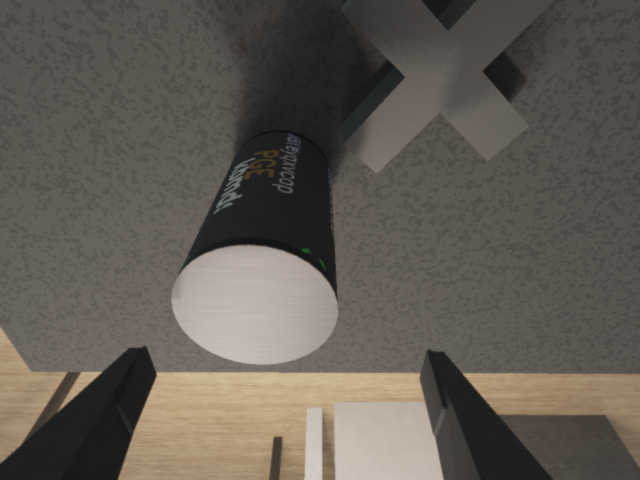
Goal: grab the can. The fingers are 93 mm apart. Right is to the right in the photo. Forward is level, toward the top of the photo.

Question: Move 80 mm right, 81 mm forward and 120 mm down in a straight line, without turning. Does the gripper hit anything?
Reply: Yes
